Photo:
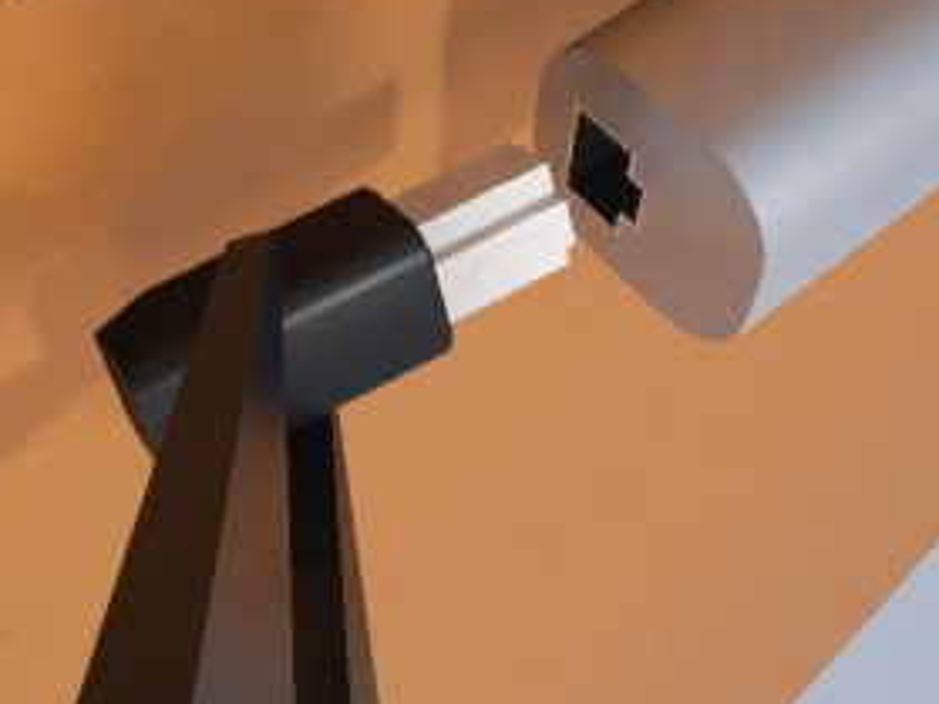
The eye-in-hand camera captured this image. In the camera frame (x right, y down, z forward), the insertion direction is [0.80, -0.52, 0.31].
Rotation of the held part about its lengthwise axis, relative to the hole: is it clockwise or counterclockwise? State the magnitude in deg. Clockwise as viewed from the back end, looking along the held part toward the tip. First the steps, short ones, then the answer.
Across its tip, its midline runs from [530, 150] to [552, 248]
Matched to the hole, that would run from [545, 165] to [538, 234]
So it's rolled about 26° counterclockwise
Answer: 26° counterclockwise

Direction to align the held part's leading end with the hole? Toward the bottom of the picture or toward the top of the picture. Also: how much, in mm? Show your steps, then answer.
Tip at [542, 200], hole at [597, 170]
Gap along the axis ≈ 6.8 mm
Pushed straight in, it lands at [592, 166]
Its miss has a component of 6.0 px toward the top of the picture
Scale that way ≈ 10.06 px/mm
Offset = 6.0 / 10.06 = 0.6 mm
Answer: 0.6 mm down

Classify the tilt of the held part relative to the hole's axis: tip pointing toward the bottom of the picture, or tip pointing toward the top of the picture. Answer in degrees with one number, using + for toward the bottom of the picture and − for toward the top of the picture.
7

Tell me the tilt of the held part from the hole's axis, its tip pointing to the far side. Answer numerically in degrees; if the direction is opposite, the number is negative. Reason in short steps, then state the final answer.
If it were straight, the held part would be seen about 63° from end-on
It's seen about 69° from end-on
Its back end leans 69 - 63 = 6° to the far side, so its tip points to the near side
Answer: -6
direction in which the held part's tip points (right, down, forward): [0.88, -0.43, 0.20]
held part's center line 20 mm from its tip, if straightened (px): [383, 306]
